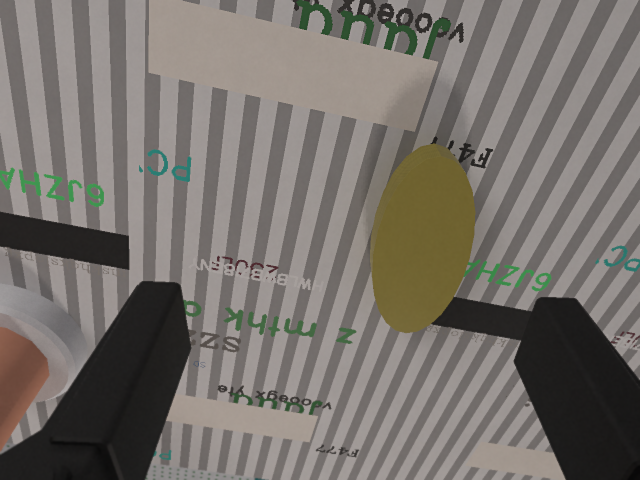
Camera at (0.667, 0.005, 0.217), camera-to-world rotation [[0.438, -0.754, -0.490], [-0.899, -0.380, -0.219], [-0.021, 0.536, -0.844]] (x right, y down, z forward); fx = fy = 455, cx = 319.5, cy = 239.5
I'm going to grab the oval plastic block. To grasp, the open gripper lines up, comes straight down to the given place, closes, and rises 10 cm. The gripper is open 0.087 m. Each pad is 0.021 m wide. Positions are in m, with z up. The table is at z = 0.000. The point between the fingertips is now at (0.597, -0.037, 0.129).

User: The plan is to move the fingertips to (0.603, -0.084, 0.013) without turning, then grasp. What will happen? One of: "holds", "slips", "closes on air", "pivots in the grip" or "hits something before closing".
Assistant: holds
